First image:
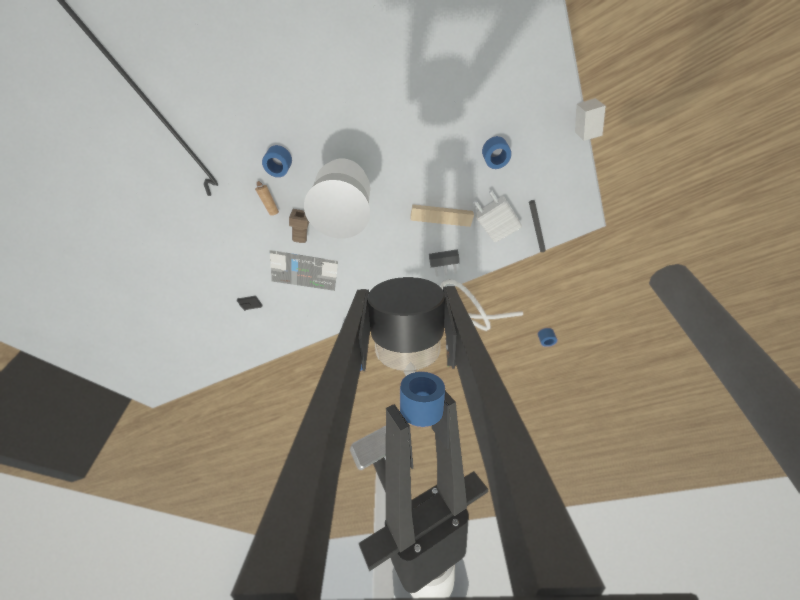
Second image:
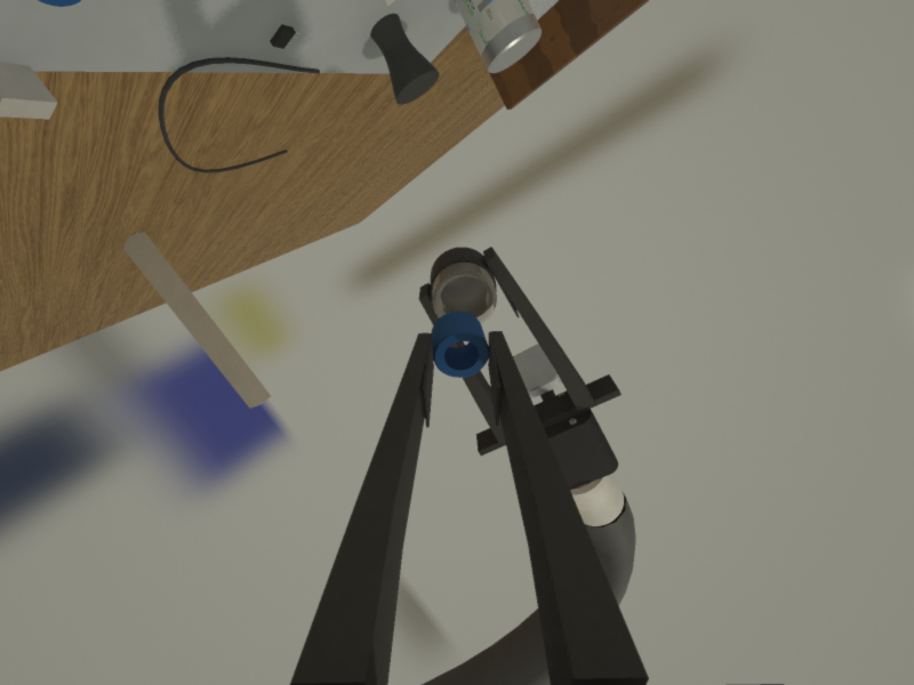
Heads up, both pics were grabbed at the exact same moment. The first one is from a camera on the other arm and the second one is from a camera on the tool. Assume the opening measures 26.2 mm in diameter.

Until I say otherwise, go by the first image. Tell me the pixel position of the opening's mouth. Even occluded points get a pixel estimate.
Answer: [407, 349]

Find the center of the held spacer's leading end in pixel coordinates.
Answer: [422, 386]

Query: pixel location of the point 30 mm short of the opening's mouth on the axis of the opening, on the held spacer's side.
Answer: [409, 390]

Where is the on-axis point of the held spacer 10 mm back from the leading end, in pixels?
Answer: [422, 399]

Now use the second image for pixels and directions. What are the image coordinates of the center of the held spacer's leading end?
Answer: [457, 334]

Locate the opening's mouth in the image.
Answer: [464, 301]

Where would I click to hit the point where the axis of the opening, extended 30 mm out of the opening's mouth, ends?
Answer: [468, 329]

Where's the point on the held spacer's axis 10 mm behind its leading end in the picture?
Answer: [459, 345]

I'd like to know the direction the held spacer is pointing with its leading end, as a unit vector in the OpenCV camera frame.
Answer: [-0.11, -0.54, 0.84]

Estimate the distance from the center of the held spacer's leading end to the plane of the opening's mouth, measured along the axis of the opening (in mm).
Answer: 24.2

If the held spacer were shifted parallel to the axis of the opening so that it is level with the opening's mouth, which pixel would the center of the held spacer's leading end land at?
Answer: [454, 311]

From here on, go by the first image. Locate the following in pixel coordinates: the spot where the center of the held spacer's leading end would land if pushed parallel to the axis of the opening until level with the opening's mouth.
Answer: [422, 351]

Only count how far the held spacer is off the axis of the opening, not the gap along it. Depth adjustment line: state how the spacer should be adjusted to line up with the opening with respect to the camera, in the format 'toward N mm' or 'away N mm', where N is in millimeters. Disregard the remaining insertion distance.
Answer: away 2.4 mm

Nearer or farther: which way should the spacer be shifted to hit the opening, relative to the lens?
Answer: Farther

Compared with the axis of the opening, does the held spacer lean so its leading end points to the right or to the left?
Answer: right

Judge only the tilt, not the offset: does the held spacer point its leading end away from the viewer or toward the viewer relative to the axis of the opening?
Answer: away

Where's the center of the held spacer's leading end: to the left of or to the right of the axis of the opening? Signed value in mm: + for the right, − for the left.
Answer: 7.6

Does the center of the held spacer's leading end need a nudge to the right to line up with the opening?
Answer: no

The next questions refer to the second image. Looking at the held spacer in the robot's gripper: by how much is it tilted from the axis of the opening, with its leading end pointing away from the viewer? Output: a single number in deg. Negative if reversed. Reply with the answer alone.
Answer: -1
